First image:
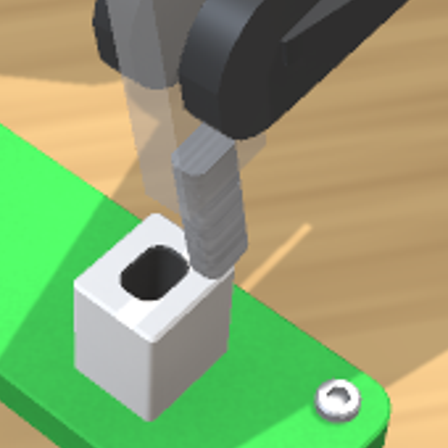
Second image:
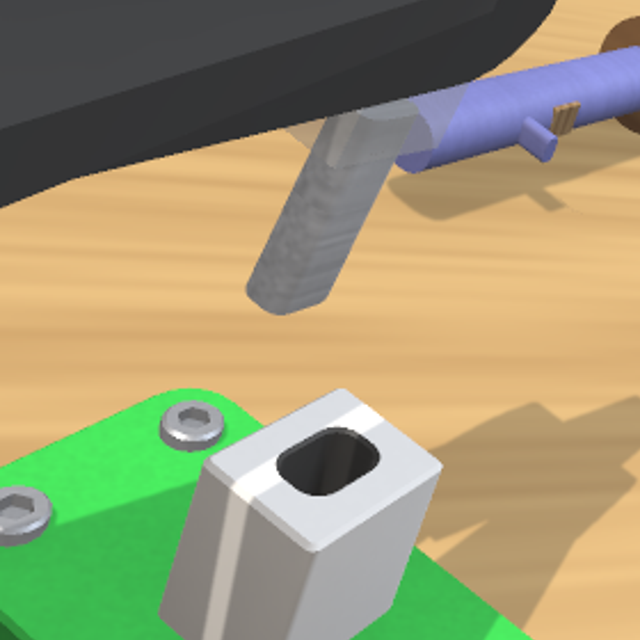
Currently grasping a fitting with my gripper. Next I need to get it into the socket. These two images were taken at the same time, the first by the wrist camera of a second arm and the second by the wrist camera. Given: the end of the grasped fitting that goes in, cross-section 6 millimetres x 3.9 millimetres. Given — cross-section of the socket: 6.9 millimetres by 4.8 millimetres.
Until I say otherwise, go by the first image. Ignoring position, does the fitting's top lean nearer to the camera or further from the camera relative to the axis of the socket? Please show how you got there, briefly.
Leading end at [219, 254]
30 mm back along its center line: [188, 52]
If it were straight, that would be at [236, 32]
The difference has a component of 19.7 px nearer to the camera
At about 8.38 px/mm, that's 19.7 / 8.38 = 2.4 mm
Its top leans asin(2.4 / 30) = 5° that way, so its leading end points further from the camera
=> Nearer
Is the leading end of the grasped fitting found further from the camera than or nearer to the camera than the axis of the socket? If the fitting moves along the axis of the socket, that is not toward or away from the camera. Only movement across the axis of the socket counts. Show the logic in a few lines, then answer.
The first image: leading end at [219, 254], socket at [154, 273]
The second image: leading end at [285, 294], socket at [329, 460]
Let g be the gap along the axis, d the offset away from the first image's camera, and s the offset to the right in the first image
s ≈ 6.4 mm
In the first image it looks 2.0 mm out along the axis: 0.62 g + 0.79 d - 0.02 s = 2.0
In the second image it looks 10.5 mm out along the axis: 0.74 g - 0.67 d - 0.05 s = 10.5
Solving: g = 10.0 mm, d = -5.1 mm
=> Nearer
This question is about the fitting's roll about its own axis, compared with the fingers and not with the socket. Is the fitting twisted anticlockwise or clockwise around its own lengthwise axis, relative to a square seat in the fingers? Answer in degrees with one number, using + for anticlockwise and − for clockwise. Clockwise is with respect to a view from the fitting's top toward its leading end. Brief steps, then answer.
Across its leading end, its midline runs from [199, 275] to [238, 234]
Square in the fingers, that would run from [199, 275] to [238, 234]
So it's rolled about 0°
=> 0
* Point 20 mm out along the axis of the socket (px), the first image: [158, 143]
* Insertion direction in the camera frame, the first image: [0.00, 0.65, 0.76]
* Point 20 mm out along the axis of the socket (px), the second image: [403, 241]
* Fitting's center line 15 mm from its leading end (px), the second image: [368, 125]
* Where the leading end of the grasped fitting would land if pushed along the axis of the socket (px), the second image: [253, 399]
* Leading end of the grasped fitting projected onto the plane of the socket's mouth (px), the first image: [214, 315]
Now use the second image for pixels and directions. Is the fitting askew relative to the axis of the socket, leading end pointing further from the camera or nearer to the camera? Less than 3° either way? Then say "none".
Nearer
